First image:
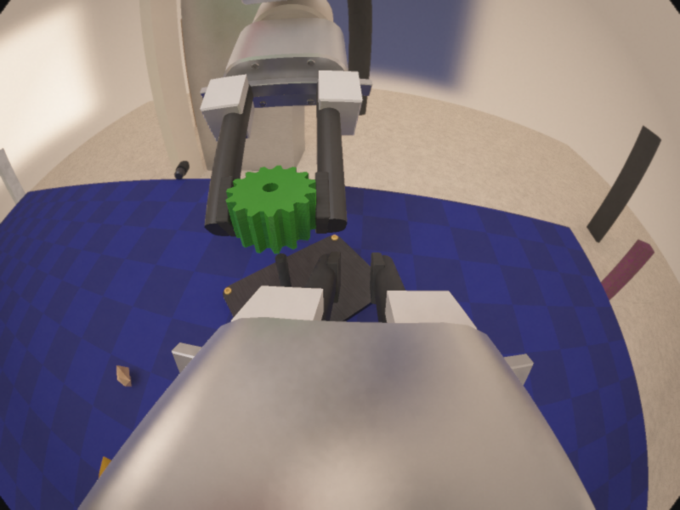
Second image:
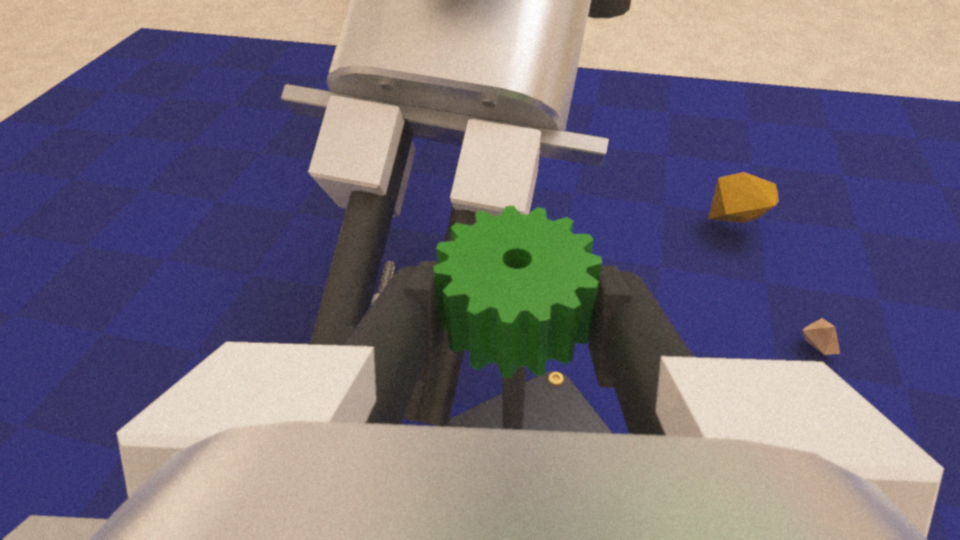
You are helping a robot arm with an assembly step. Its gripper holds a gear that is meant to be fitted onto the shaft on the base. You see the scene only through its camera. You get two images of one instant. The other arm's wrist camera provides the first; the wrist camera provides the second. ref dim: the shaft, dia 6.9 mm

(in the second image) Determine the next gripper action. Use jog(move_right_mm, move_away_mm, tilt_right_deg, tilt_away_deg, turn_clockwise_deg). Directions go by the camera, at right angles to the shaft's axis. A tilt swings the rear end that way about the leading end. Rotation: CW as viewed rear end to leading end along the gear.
jog(0.0, 0.1, 0, 0, 0)
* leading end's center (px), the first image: (275, 223)
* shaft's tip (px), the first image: (280, 256)
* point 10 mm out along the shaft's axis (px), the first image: (278, 243)
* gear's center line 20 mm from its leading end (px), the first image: (270, 188)
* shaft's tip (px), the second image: (514, 368)
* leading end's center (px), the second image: (515, 315)
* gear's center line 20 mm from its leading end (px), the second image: (517, 260)
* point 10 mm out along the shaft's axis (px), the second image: (514, 347)
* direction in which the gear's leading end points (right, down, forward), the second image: [0.03, 0.70, 0.71]
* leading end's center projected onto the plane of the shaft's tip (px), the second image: (514, 368)
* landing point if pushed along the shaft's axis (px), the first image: (280, 255)
